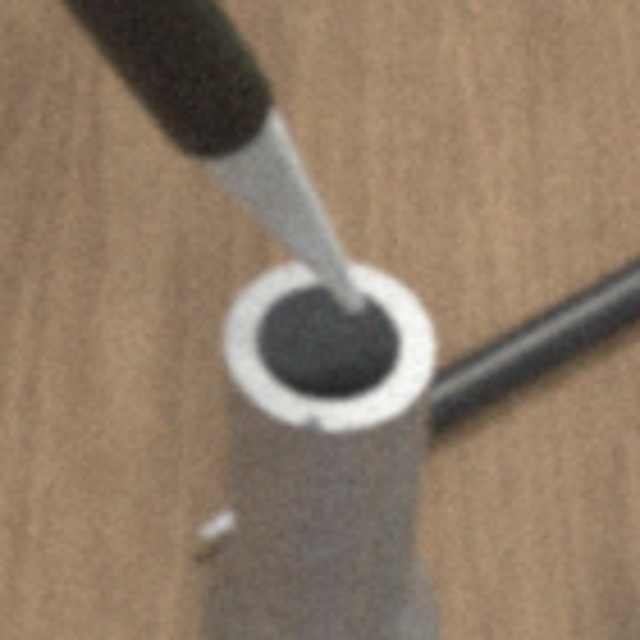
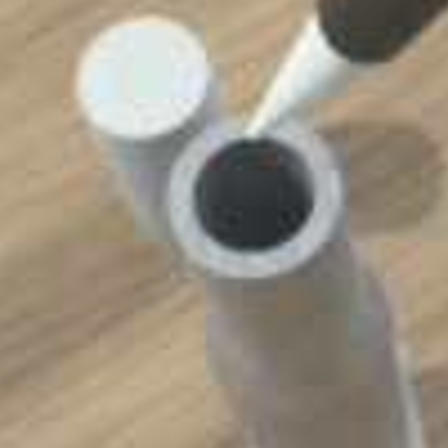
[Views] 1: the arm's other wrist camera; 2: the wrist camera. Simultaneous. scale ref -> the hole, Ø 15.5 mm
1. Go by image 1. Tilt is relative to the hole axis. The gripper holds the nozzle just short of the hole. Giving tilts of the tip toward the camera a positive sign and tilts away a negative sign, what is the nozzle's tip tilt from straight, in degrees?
-15°
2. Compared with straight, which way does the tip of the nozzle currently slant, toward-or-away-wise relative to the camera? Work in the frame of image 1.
Away from the camera
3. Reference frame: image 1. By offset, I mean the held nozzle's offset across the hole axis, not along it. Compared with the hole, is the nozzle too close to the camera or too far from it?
Too close
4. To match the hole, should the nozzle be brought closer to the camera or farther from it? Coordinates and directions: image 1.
Farther
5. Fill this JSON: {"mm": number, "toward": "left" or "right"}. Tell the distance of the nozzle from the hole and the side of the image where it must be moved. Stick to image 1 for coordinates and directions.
{"mm": 2.7, "toward": "left"}
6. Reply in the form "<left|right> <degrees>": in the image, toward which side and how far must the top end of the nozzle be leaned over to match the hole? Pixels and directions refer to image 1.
right 16
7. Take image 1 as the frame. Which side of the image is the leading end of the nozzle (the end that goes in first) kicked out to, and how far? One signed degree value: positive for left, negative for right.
-16°
